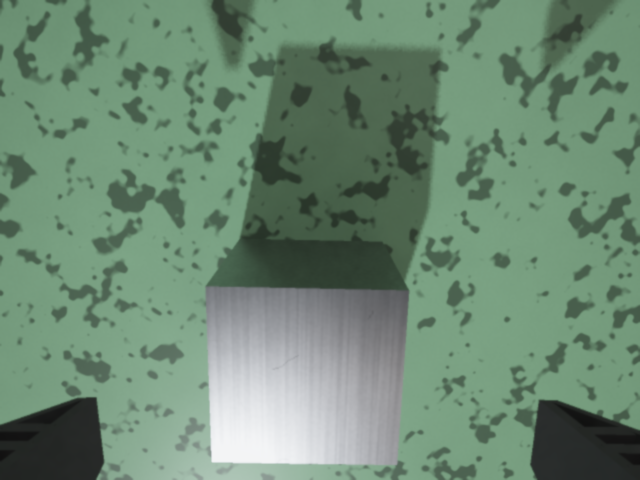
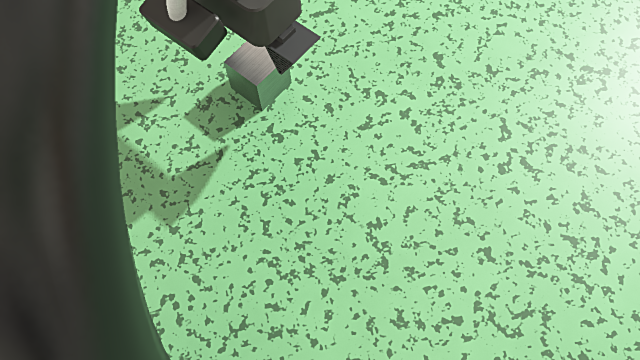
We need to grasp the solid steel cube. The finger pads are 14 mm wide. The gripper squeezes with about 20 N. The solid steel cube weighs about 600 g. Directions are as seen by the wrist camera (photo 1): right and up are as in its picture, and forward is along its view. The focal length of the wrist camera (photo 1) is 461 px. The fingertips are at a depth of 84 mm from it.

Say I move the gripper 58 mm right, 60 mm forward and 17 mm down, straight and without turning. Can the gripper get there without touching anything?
No

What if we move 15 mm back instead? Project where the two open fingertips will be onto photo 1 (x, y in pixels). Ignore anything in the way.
(52, 475) and (581, 477)
